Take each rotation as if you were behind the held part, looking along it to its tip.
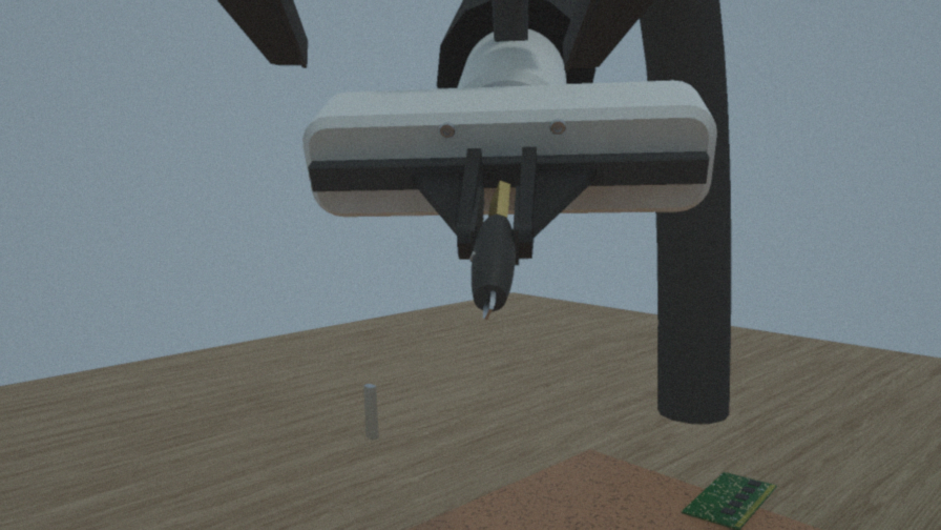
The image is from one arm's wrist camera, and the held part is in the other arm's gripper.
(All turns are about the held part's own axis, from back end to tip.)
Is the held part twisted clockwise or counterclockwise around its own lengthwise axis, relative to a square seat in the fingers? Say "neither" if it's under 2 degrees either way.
counterclockwise
